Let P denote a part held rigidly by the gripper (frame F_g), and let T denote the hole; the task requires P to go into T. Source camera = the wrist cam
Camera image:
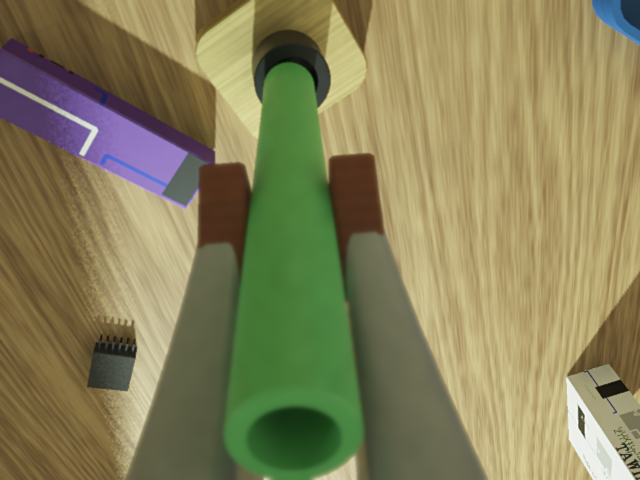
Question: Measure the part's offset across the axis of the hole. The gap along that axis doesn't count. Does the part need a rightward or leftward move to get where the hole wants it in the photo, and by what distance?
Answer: Rightward, 1.5 mm
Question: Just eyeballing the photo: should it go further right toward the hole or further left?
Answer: It should go further right.
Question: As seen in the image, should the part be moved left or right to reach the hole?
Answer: Right
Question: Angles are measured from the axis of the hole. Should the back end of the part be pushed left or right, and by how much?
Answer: Right, 5°
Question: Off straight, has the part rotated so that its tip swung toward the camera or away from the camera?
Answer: Away from the camera
